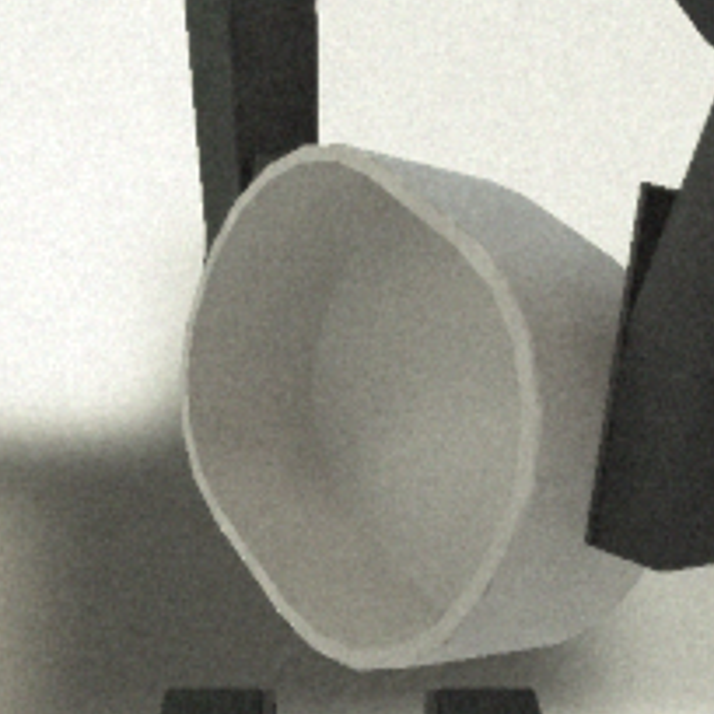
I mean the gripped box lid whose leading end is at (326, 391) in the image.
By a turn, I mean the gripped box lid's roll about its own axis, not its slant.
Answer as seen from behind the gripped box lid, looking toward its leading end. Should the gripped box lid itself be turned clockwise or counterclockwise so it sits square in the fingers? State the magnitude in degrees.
clockwise, 23°

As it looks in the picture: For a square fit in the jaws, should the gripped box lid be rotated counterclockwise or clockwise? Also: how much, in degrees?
counterclockwise, 23°
